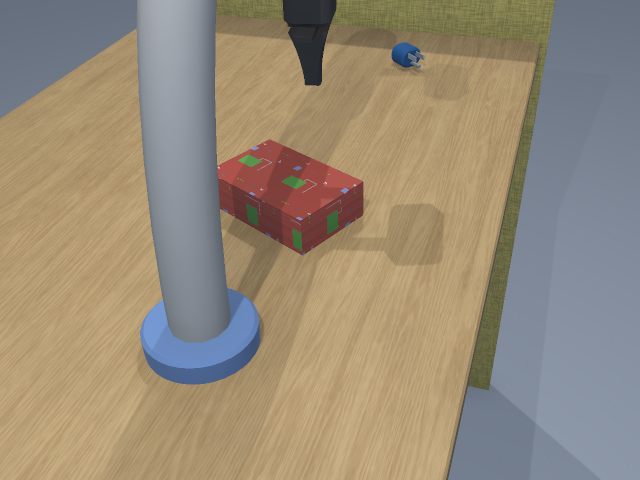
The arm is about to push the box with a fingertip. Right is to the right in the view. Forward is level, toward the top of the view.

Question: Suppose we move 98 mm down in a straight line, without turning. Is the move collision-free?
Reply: No
